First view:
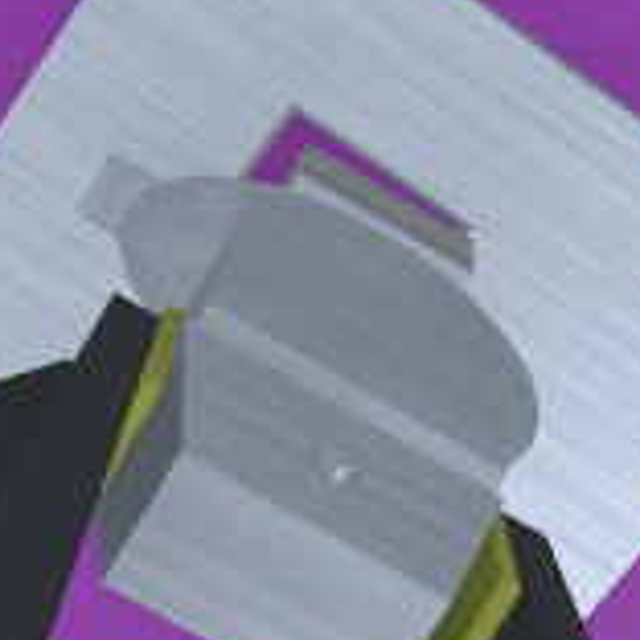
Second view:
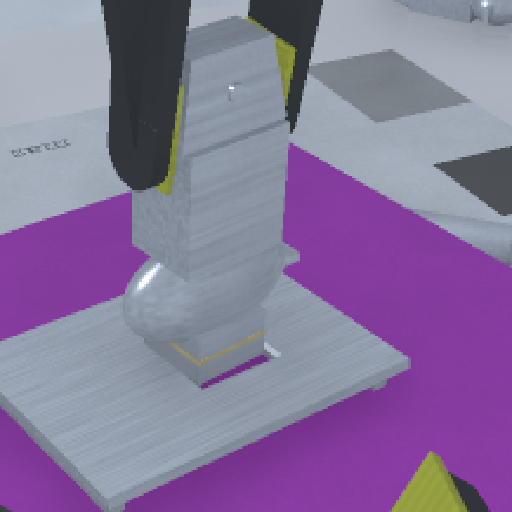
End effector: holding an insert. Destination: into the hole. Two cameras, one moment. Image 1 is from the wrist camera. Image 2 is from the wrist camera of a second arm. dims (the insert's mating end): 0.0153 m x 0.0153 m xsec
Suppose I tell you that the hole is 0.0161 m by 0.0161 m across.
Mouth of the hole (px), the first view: (320, 249)
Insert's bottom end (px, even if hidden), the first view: (343, 268)
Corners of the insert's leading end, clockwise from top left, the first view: (310, 147), (467, 239), (375, 385), (220, 297)
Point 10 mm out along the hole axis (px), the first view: (308, 293)
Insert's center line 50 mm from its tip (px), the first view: (292, 512)
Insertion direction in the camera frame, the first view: [0.05, -0.39, 0.92]
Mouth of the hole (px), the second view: (213, 349)
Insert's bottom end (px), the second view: (203, 350)
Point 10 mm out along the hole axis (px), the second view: (213, 303)
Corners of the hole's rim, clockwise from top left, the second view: (152, 344), (223, 315), (276, 354), (203, 385)
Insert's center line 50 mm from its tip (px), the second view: (212, 101)
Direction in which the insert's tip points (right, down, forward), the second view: [-0.05, 0.81, 0.58]
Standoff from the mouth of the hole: 1 mm
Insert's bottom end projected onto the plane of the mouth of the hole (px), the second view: (203, 353)
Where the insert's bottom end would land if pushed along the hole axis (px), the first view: (344, 265)
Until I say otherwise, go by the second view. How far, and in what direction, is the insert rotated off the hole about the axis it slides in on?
5 degrees counterclockwise
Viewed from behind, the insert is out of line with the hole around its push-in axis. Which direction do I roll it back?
Clockwise
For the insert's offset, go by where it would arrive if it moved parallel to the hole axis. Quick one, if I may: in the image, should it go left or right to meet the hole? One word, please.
right
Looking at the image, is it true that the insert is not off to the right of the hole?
Yes
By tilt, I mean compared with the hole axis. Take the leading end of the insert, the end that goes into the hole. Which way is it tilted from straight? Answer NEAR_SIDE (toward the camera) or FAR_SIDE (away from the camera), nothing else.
FAR_SIDE
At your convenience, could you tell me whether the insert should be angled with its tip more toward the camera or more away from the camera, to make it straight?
Toward
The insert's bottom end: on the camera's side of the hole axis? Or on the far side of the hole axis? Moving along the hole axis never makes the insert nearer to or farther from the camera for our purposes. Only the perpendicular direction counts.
Camera's side
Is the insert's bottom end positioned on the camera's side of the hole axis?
Yes
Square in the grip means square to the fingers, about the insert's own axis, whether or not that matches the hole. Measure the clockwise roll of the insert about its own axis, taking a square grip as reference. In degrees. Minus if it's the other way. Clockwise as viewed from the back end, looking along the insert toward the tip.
0
